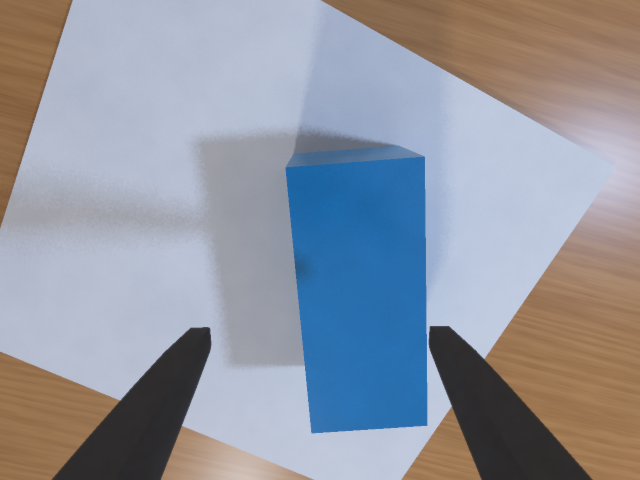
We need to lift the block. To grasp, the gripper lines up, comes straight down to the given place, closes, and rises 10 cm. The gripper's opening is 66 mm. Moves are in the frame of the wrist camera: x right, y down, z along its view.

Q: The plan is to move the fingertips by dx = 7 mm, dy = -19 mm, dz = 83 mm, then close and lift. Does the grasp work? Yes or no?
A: No
